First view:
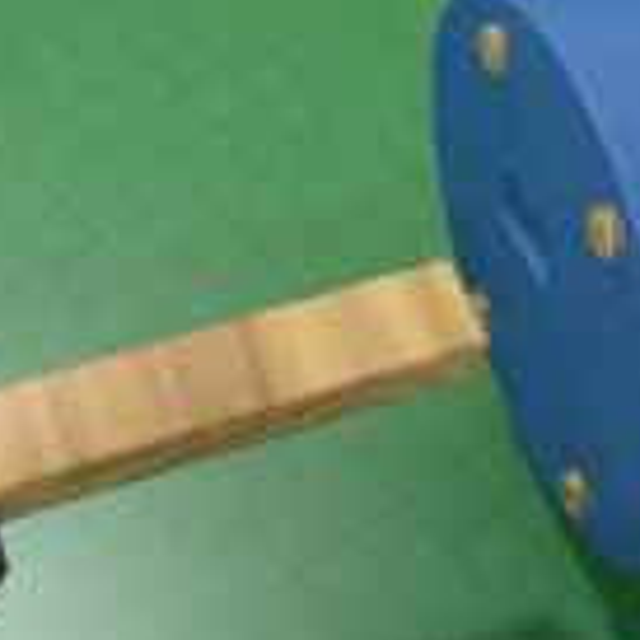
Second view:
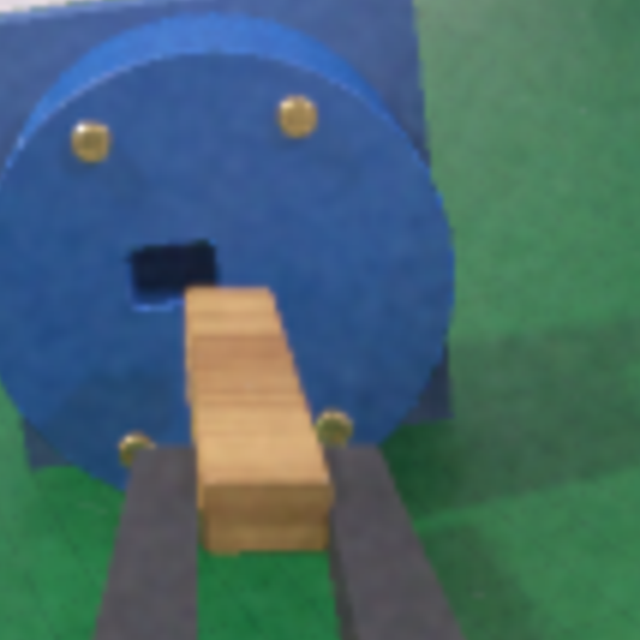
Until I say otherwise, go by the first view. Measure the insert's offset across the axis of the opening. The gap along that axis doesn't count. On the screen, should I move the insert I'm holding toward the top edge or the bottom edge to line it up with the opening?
top
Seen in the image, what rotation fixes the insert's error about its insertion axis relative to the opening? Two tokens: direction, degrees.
anticlockwise 7
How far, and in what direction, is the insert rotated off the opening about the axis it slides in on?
7 degrees clockwise
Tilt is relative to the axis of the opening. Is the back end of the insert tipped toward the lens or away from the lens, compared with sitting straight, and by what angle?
Toward the lens, 4°
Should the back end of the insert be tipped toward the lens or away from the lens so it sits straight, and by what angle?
Away from the lens, 4°
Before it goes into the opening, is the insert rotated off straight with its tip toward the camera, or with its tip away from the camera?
It's rotated with its tip away from the camera.
